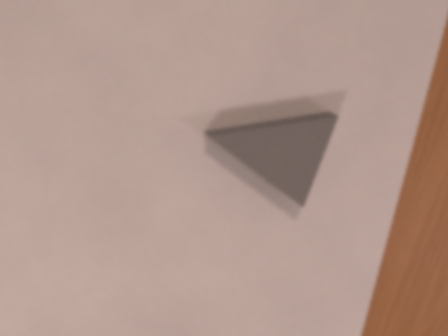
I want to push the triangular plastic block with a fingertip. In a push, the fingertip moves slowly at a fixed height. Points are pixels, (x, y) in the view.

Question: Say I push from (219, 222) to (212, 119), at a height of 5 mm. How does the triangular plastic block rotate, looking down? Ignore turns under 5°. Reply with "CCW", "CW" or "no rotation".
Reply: CW
